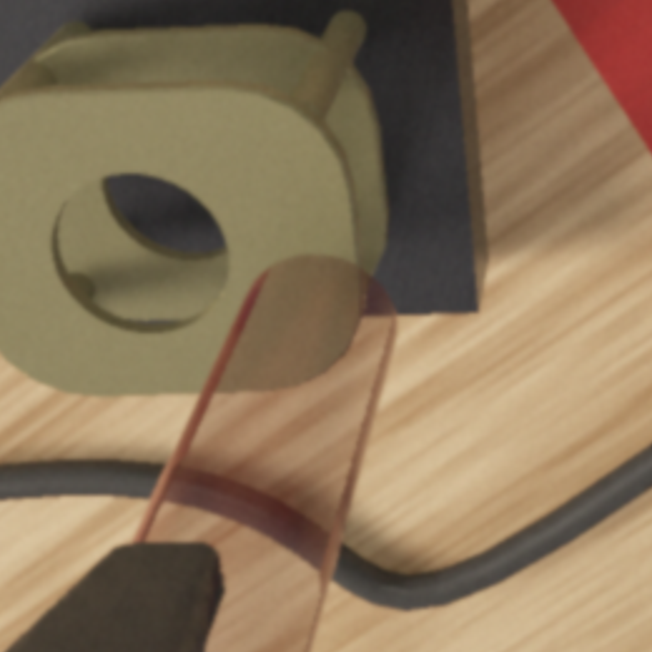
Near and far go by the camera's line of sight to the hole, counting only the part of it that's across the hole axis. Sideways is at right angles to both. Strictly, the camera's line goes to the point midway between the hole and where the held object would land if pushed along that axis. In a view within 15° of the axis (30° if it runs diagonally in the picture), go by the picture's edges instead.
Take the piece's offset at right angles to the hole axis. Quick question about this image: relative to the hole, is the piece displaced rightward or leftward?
It's displaced rightward.
